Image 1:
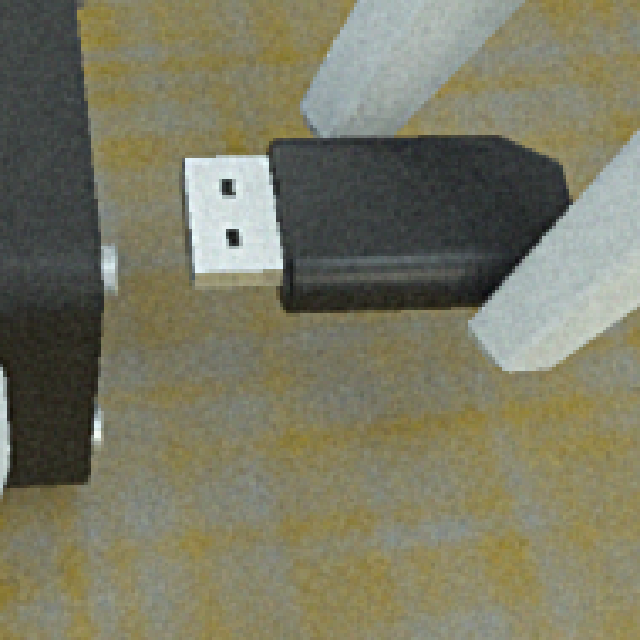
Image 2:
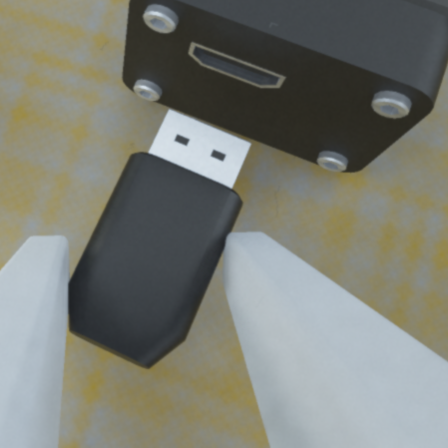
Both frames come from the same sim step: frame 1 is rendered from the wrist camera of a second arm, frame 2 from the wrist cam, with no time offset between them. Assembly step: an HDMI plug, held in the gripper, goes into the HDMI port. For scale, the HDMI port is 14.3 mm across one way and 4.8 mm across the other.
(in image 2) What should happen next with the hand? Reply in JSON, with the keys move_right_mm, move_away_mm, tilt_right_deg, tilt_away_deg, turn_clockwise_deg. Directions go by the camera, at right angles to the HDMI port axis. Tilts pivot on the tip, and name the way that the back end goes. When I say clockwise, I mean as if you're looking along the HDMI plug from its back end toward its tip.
{"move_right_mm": 0.1, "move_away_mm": -3.3, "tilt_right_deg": 2, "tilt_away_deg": 2, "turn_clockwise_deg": 1}
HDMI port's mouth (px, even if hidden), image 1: (82, 209)
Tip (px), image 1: (185, 227)
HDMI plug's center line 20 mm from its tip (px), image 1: (384, 222)
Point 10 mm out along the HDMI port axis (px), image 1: (185, 205)
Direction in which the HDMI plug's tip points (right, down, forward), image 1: [-0.99, 0.03, -0.10]
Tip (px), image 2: (208, 130)
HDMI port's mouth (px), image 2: (234, 67)
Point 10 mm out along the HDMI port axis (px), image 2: (212, 121)
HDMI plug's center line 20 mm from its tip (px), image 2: (158, 239)
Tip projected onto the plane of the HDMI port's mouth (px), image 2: (230, 76)
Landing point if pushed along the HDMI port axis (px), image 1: (81, 231)
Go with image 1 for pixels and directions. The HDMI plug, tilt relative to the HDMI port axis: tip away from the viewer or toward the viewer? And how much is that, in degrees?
Away, 3.0 degrees
